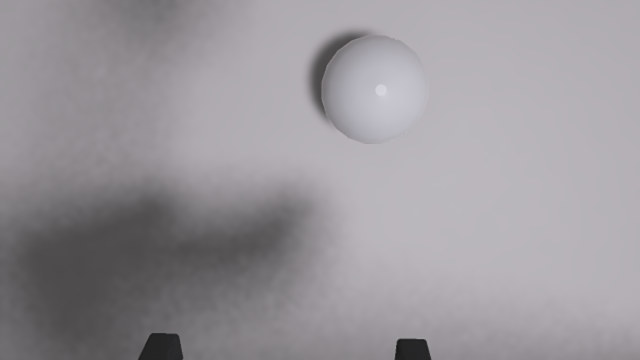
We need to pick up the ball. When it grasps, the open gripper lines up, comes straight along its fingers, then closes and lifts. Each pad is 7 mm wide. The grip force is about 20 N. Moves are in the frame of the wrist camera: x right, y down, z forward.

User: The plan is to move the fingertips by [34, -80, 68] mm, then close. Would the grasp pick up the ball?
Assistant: No.

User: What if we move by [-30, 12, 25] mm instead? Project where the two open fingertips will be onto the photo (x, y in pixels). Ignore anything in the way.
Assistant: [116, 352] and [292, 356]

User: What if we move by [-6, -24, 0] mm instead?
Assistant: [159, 259] and [372, 263]
